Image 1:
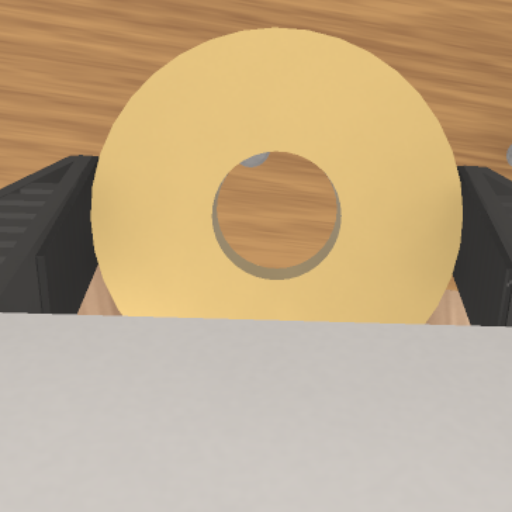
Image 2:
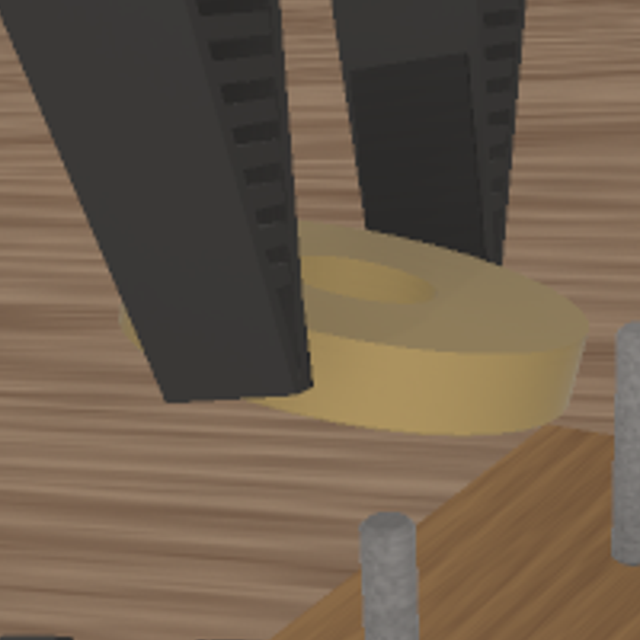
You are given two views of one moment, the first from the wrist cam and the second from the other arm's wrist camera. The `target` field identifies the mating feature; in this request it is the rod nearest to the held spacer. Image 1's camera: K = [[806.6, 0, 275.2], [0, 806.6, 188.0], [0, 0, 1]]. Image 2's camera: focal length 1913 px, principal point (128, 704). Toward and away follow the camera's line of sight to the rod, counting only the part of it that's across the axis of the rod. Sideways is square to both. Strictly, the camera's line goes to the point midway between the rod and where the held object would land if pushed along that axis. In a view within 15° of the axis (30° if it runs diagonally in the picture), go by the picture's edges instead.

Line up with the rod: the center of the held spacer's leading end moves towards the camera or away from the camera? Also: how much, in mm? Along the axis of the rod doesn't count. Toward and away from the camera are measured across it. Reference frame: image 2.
Towards, 1.0 mm

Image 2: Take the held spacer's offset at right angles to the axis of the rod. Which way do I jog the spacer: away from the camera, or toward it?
toward

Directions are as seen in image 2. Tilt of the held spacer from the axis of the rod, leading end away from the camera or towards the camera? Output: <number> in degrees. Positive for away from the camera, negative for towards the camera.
-5

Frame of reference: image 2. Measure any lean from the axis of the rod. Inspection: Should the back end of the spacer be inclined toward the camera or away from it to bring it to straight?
The back end should be inclined 5° toward the camera.

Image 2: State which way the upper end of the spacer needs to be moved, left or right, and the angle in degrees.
Left, 15 degrees

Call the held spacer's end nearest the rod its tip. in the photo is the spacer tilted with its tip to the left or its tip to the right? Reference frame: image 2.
left
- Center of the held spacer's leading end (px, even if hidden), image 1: (276, 209)
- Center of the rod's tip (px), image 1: (252, 149)
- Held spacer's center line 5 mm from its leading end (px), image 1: (276, 212)
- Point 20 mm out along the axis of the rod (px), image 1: (271, 180)
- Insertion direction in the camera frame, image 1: [-0.17, -0.28, 0.94]
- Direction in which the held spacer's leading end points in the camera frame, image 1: [0.00, -0.09, 1.00]
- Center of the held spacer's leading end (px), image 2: (342, 355)
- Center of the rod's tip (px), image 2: (386, 520)
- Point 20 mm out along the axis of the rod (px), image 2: (380, 363)
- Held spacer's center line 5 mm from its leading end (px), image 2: (351, 313)
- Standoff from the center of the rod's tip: 20.9 mm
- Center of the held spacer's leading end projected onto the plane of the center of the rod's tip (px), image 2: (351, 519)
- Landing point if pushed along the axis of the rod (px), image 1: (256, 173)
